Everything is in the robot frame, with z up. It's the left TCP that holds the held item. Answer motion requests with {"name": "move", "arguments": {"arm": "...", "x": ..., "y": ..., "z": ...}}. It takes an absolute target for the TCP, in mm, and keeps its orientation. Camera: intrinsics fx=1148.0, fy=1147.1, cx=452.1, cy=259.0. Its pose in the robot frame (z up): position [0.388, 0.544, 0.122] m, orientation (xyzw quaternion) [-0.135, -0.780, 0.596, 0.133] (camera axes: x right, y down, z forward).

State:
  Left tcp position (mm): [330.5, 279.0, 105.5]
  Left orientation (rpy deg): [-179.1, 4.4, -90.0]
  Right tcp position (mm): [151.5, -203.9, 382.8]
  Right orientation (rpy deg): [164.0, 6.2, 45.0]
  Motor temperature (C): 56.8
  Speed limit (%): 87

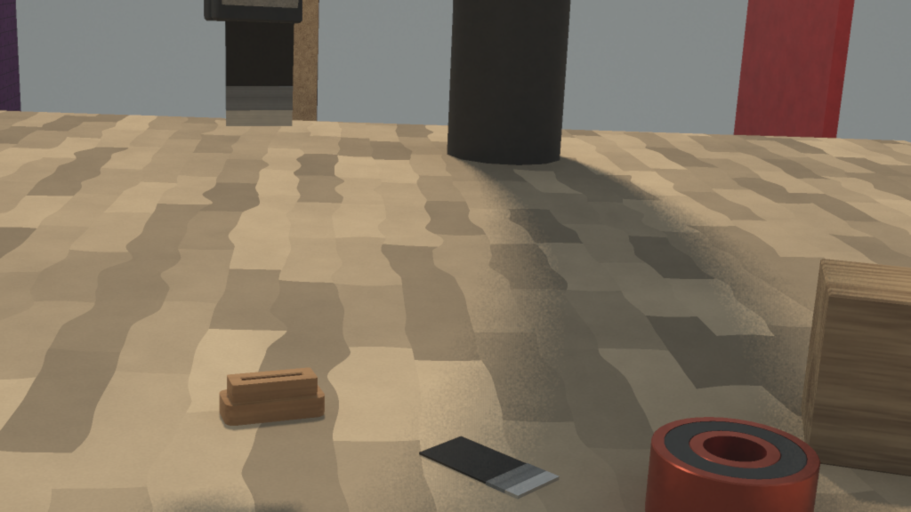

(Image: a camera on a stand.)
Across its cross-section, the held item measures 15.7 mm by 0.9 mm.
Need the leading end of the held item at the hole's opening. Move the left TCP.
{"name": "move", "arguments": {"arm": "left", "x": 323.4, "y": 264.3, "z": 35.4}}
